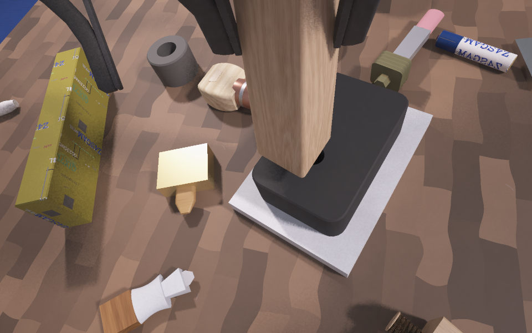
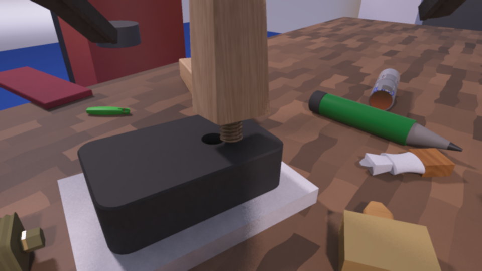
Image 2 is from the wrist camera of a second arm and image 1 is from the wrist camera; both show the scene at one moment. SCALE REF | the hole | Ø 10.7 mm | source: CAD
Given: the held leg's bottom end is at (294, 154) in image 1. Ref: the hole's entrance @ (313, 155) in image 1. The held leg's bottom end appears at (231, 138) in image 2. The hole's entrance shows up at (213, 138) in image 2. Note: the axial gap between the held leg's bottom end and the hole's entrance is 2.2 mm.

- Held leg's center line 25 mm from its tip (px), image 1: (293, 129)
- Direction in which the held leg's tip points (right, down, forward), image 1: [0.09, 0.38, 0.92]
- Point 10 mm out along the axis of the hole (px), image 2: (212, 118)
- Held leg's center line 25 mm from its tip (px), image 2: (229, 81)
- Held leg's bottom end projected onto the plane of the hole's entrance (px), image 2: (231, 142)
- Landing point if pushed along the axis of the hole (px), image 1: (294, 156)

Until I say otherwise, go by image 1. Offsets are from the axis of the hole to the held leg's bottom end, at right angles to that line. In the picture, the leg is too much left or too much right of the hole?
Too much left

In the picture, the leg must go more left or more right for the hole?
More right

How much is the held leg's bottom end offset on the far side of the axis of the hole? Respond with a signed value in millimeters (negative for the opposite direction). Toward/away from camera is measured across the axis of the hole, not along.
0.8

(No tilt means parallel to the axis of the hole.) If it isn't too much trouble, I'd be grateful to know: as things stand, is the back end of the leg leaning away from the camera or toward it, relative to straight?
Toward

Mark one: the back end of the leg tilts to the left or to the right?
right

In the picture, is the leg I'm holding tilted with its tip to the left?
Yes

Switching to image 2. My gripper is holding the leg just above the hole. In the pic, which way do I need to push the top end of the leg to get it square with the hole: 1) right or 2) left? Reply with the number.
1

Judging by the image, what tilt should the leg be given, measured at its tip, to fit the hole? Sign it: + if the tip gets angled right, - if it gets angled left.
-2°
